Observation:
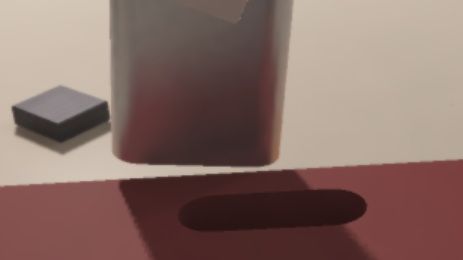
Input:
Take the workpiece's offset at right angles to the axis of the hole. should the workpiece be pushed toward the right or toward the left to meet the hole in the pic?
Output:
toward the right
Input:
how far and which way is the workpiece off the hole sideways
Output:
13.5 mm left
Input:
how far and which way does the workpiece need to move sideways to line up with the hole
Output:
13.5 mm right
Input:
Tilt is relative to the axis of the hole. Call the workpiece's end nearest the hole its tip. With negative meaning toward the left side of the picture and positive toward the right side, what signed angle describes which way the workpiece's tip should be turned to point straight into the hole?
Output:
+7.4°
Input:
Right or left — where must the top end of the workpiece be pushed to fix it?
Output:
It must be pushed to the left.
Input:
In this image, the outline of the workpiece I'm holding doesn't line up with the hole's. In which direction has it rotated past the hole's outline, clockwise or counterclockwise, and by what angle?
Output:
Counterclockwise, 3.5°.
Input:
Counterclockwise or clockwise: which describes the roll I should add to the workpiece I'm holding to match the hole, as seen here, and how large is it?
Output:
Clockwise, 3.5°.
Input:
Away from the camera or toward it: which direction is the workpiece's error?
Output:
Away from the camera.
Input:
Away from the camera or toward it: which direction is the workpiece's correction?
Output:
Toward the camera.
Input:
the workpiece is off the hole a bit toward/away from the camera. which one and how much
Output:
away, 21.5 mm
